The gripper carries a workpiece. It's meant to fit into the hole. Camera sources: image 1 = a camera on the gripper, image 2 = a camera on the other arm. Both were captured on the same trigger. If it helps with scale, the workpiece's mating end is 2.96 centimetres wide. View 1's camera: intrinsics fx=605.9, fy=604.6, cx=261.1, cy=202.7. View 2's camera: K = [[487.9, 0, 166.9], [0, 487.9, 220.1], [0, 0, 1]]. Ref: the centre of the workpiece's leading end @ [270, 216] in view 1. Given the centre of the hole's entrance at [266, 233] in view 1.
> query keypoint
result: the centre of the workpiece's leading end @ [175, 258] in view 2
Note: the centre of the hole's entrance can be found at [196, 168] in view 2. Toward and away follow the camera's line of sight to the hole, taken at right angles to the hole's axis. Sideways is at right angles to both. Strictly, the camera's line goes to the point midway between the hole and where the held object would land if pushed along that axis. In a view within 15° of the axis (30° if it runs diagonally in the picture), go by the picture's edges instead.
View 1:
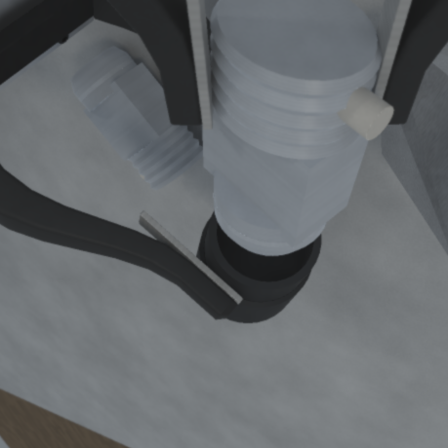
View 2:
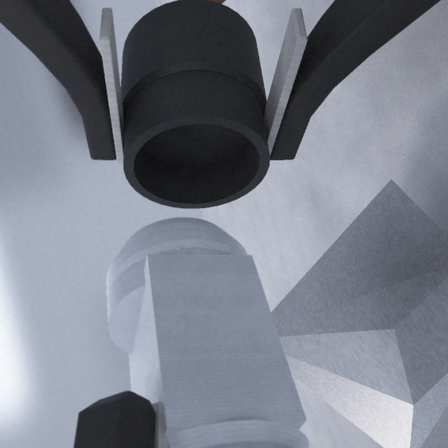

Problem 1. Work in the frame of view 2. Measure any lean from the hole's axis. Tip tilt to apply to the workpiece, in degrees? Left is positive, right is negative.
-7°
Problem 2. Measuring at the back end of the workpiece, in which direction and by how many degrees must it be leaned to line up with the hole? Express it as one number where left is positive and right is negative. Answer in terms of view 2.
+7°
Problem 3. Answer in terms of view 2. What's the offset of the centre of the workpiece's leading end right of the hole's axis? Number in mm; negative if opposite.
-5.5
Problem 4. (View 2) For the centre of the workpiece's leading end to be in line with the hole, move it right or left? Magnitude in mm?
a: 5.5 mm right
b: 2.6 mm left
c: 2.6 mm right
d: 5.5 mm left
a
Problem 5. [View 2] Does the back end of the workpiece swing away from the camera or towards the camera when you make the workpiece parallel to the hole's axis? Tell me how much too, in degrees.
12° away
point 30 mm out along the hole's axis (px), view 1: [287, 193]
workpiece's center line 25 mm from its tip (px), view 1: [278, 154]
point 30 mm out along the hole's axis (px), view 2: [203, 282]
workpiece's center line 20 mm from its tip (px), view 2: [189, 340]
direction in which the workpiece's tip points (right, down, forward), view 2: [-0.12, -0.70, 0.70]
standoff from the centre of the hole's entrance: 24.4 mm
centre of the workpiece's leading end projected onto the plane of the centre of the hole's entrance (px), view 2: [173, 168]
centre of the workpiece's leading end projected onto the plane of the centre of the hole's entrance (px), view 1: [254, 246]
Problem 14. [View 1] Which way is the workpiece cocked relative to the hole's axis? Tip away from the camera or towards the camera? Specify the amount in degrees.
9° towards
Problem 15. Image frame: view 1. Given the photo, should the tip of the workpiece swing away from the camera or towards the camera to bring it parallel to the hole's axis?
away
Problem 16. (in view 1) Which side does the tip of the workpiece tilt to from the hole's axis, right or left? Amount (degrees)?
11° right
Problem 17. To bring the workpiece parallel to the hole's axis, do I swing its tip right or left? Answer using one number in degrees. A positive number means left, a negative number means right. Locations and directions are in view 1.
11
